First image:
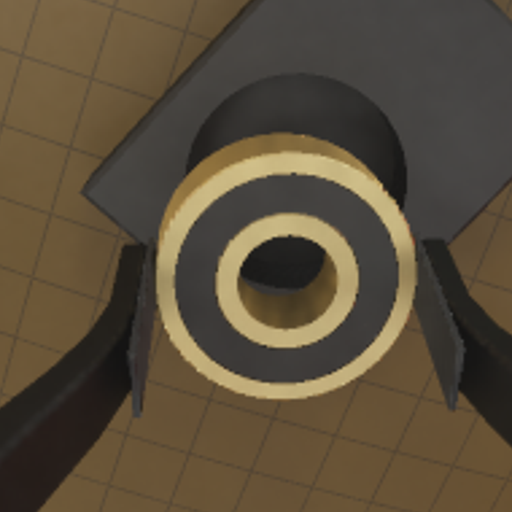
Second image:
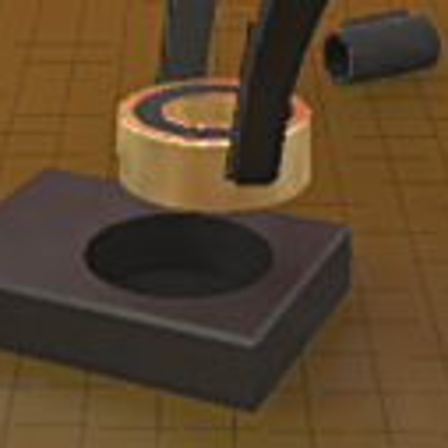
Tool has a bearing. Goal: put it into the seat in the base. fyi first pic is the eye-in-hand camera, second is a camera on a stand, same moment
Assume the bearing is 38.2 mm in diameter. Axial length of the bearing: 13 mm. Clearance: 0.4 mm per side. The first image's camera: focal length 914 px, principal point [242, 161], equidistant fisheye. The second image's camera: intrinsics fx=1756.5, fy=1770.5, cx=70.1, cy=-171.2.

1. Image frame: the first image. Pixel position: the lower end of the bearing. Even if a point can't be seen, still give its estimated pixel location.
[279, 252]
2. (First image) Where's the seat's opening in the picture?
[296, 184]
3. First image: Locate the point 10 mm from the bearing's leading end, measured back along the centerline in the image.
[285, 274]
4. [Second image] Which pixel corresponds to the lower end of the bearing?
[214, 173]
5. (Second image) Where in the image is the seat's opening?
[178, 253]
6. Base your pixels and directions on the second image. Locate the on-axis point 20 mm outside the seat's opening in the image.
[178, 161]
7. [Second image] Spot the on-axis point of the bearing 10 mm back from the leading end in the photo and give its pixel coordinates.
[213, 126]
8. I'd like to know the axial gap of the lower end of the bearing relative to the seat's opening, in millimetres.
18 mm
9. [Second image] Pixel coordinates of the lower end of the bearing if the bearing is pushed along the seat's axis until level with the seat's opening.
[214, 257]
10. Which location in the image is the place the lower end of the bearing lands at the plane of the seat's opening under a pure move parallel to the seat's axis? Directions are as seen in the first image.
[274, 219]
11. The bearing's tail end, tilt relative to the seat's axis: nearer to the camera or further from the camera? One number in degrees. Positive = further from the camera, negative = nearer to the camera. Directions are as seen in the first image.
0
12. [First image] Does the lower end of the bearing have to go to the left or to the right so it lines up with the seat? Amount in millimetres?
Right, 5 mm
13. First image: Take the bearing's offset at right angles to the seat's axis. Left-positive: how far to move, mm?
-5 mm
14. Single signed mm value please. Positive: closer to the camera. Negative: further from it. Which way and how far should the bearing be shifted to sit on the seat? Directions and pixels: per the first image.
5
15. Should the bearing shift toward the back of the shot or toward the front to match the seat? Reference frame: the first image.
Toward the front
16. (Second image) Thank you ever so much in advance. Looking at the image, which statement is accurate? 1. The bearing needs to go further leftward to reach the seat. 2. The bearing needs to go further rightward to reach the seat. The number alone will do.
1
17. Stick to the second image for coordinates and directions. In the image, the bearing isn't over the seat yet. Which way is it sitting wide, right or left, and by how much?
Right, 7 mm
